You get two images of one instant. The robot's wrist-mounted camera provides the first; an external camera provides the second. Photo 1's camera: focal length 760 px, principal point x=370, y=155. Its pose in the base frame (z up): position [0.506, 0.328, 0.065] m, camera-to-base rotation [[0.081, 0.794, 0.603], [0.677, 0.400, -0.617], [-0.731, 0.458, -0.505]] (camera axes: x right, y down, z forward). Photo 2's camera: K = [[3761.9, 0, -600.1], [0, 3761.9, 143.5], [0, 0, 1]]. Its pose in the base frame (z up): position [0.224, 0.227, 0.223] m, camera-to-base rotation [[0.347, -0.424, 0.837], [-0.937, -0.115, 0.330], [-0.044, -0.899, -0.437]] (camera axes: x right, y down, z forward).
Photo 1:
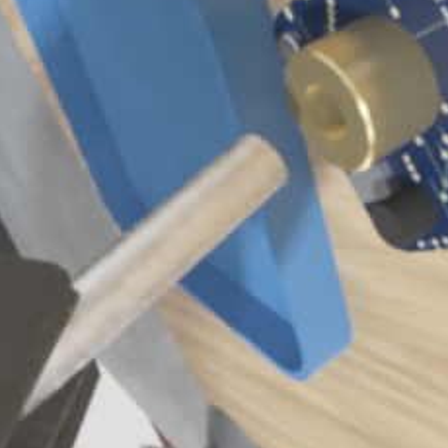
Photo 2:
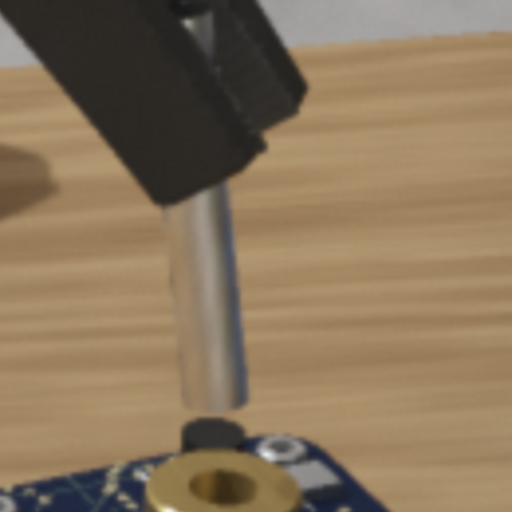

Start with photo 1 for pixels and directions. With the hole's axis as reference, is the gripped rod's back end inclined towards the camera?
yes

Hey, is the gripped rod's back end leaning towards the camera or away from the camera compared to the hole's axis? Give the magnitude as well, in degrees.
3.7° towards

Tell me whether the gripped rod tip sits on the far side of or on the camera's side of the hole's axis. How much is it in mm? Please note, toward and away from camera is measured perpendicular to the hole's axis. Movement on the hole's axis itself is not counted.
1 mm to the camera's side

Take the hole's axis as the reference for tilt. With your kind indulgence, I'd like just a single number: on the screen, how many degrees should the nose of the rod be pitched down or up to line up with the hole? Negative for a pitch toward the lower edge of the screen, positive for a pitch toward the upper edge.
-9.8°
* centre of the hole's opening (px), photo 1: x=325, y=113
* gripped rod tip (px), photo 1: x=263, y=159
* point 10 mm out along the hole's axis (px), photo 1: x=253, y=153
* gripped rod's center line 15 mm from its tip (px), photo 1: x=156, y=252
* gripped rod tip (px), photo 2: x=216, y=400
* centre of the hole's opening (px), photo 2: x=224, y=487
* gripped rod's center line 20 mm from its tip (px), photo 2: x=197, y=212
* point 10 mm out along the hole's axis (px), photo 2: x=229, y=401
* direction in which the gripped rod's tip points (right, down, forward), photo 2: [0.16, 0.94, 0.30]
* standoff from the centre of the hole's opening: 10 mm
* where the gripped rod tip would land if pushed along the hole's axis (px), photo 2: x=211, y=484
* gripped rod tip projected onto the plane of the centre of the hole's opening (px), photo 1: x=332, y=120

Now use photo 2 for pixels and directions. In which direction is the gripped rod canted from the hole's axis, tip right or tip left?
right

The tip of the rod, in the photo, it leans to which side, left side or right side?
right
